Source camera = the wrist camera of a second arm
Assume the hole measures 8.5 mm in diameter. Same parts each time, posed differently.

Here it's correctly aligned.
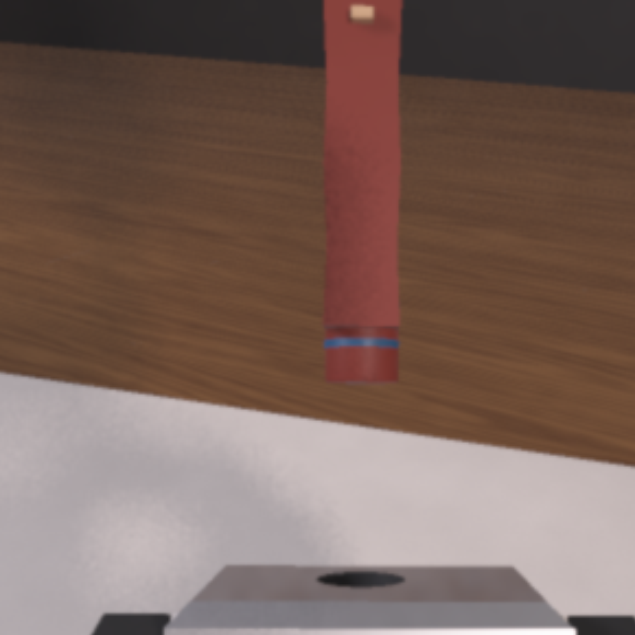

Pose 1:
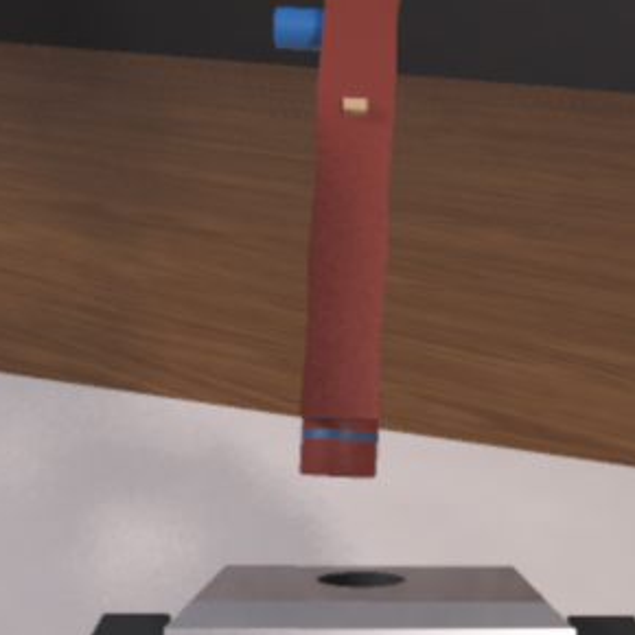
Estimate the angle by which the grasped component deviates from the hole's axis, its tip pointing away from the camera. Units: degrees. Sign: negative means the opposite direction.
-5
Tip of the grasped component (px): x=337, y=476
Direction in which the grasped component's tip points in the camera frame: [-0.05, 1.00, -0.05]

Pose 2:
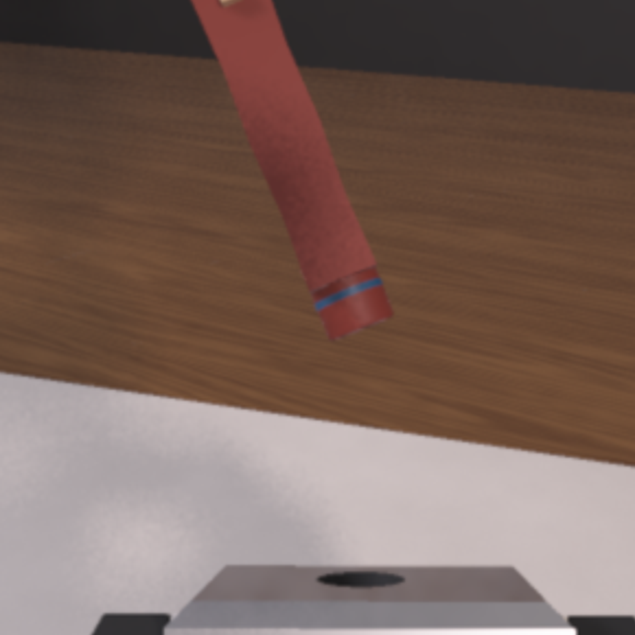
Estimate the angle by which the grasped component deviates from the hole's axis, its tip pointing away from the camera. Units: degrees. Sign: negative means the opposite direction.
3
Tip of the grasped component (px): x=362, y=328
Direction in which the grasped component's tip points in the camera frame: [0.37, 0.92, 0.10]

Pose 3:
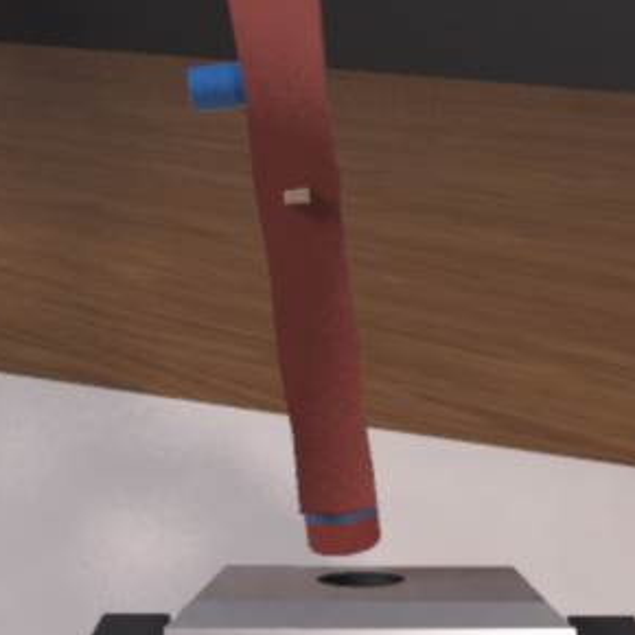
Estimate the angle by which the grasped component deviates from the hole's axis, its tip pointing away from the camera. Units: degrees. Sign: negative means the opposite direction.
13
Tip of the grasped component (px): x=345, y=543
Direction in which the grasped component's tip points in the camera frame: [0.11, 0.96, 0.28]
